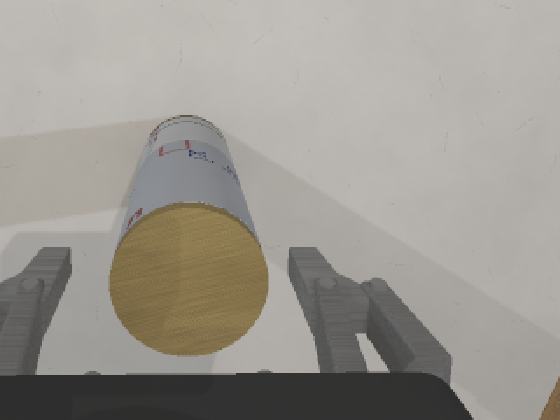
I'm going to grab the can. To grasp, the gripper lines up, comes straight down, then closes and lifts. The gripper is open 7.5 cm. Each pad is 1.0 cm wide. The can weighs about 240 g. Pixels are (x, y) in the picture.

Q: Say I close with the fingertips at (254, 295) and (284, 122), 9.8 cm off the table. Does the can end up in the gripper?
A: No.
